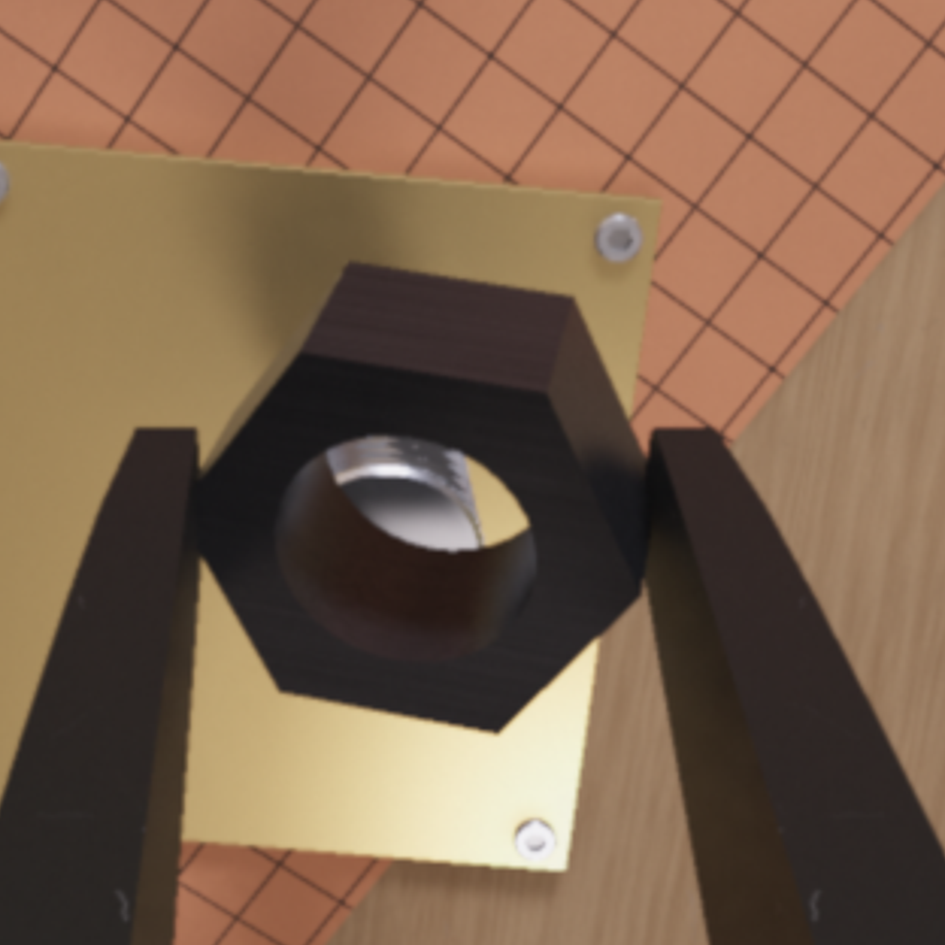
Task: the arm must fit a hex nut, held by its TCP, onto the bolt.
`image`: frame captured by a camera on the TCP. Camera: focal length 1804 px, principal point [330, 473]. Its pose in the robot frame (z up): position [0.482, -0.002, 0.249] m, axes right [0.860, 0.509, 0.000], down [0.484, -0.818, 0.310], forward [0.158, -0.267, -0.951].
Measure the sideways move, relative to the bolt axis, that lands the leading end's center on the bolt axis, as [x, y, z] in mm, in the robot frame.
[4.5, -18.3, 0.0]
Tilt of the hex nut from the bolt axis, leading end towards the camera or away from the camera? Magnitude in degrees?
towards, 11°
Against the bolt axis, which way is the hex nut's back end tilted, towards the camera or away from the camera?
away
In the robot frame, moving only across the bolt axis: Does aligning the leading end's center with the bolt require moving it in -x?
no
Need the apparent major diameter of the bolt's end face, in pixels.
192 px
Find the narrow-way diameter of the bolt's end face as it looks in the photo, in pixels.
179 px
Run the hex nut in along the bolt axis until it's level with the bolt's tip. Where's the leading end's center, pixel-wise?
[435, 410]
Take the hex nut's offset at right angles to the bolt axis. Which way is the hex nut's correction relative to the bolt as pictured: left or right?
Left
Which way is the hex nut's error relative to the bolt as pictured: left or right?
Right
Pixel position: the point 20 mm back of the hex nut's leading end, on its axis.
[404, 551]
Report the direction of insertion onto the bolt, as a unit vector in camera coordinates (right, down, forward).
[0.00, -0.31, 0.95]
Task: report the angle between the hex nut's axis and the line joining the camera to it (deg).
31°
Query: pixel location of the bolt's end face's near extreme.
[371, 474]
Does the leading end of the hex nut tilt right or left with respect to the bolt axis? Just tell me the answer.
right
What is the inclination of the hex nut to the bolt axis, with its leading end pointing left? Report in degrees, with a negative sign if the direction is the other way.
-15
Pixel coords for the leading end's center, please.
[442, 446]
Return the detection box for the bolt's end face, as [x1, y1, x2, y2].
[287, 473, 479, 653]
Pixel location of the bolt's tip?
[383, 564]
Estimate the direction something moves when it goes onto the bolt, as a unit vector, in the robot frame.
[0.00, 0.00, -1.00]
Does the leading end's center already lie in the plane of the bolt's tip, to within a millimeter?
no
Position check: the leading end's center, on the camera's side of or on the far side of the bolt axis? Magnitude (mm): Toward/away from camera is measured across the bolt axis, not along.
camera's side, 17.1 mm
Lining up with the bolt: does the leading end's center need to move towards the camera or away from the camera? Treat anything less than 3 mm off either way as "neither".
away
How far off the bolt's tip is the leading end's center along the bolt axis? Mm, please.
13.4 mm
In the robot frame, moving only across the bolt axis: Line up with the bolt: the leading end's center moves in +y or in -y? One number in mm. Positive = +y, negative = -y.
-18.3
